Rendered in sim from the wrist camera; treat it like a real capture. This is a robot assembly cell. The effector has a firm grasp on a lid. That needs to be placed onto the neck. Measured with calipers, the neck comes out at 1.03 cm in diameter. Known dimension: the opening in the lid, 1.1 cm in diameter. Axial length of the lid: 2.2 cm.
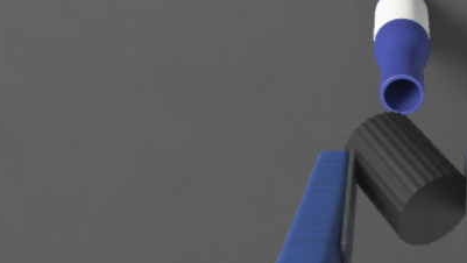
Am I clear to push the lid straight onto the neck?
Not yet. Tilt the lid's rear end 30° left and 10° toward the camera, pivoting on its leading end. Move the lid 5 mm right and 2 mm away from the camera. Then guide it straight on.
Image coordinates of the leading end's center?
(379, 146)
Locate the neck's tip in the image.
(402, 95)
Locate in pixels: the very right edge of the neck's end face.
(424, 95)
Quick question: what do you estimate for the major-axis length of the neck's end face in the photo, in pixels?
45
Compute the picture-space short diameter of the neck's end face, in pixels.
40
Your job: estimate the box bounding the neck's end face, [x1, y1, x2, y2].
[379, 75, 424, 115]
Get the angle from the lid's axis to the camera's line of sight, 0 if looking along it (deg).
47
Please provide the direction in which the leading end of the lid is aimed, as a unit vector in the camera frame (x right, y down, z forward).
[-0.51, -0.56, 0.65]
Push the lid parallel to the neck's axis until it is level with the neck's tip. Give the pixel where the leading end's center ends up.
(381, 86)
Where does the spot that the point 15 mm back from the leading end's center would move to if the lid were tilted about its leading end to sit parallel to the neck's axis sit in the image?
(377, 185)
